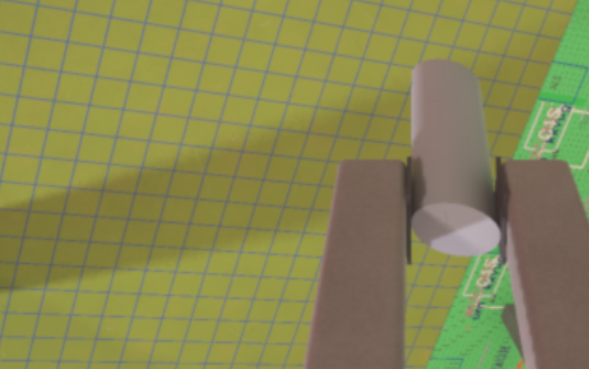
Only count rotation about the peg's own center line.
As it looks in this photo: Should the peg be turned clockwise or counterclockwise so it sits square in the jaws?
counterclockwise

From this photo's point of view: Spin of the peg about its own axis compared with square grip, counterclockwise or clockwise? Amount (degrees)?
20.3 degrees clockwise

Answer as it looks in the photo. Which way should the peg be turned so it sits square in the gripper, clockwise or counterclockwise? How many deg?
20.3 degrees counterclockwise

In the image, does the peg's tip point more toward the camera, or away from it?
away
